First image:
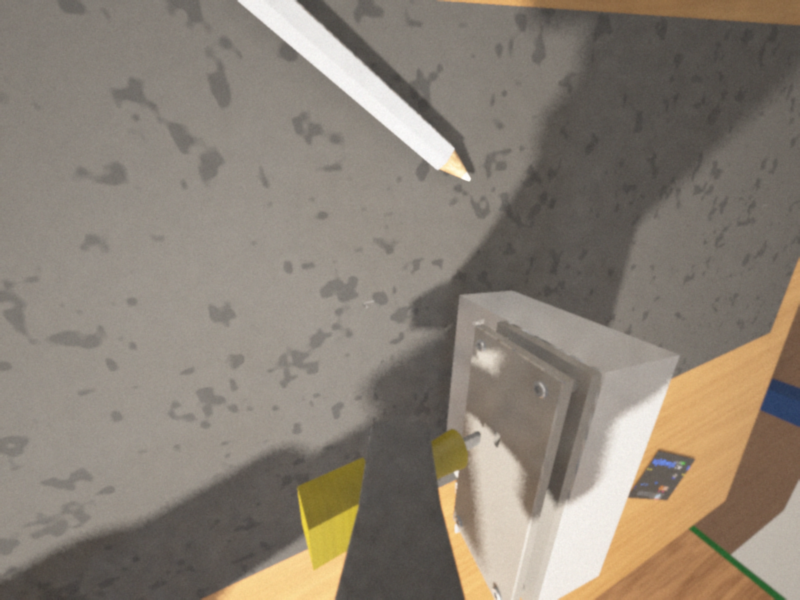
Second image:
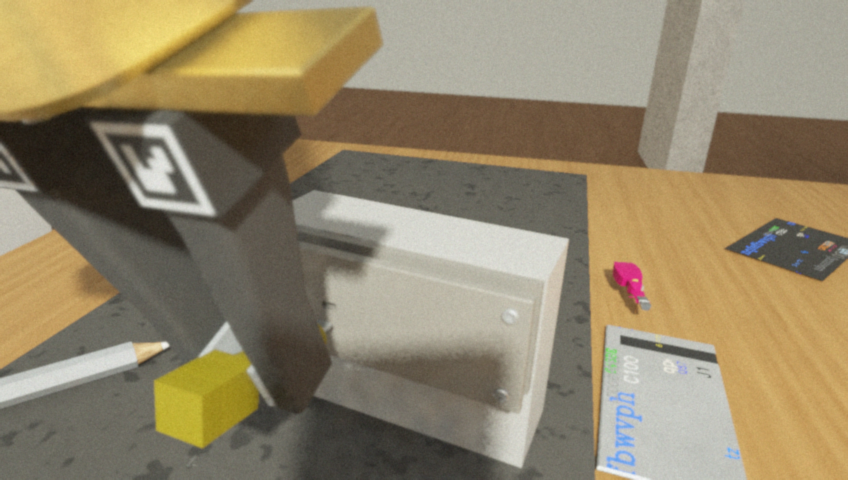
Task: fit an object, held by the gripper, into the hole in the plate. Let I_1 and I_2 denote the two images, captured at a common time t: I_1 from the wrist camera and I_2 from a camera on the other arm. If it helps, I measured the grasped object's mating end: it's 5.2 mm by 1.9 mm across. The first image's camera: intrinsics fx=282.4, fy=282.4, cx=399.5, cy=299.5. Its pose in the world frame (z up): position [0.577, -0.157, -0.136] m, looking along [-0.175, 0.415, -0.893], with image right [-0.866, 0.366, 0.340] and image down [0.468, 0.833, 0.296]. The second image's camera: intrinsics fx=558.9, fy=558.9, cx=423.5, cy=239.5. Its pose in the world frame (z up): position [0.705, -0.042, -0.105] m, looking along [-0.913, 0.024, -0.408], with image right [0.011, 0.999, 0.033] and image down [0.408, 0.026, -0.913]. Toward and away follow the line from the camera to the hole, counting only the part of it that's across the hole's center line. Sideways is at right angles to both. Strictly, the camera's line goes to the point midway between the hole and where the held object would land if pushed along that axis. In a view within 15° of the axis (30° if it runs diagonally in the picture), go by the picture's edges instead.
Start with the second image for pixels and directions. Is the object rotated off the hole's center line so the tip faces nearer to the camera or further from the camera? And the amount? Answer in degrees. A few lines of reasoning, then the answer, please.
Tip at [324, 323]
50 mm back along its center line: [205, 397]
If it were straight, that would be at [205, 428]
The difference has a component of 17.4 px nearer to the camera
At about 2.49 px/mm, that's 17.4 / 2.49 = 7.0 mm
Its back end leans asin(7.0 / 50) = 8° that way, so its tip points further from the camera
Final answer: 8° further

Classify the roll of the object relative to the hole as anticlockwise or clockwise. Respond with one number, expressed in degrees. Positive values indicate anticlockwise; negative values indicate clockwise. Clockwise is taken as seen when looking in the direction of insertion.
+1

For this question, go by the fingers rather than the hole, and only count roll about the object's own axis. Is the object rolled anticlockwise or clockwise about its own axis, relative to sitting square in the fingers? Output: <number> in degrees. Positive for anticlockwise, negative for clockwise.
-3

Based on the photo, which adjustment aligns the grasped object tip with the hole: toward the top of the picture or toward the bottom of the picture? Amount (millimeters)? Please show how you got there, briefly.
Tip at [324, 323], hole at [329, 306]
Gap along the axis ≈ 4.4 mm
Pushed straight in, it lands at [332, 316]
Its miss has a component of 10.4 px toward the bottom of the picture
Scale that way ≈ 3.2 px/mm
Offset = 10.4 / 3.2 = 3.2 mm
Final answer: 3.2 mm up

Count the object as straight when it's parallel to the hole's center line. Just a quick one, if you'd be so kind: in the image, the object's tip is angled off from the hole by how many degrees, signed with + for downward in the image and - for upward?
+6°

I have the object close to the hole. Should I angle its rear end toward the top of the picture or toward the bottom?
Bottom
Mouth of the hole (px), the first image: [496, 439]
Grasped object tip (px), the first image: [478, 437]
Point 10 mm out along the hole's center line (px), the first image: [471, 447]
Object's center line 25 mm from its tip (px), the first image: [417, 468]
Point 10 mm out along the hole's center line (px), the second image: [310, 321]
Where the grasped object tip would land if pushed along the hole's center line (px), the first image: [489, 434]
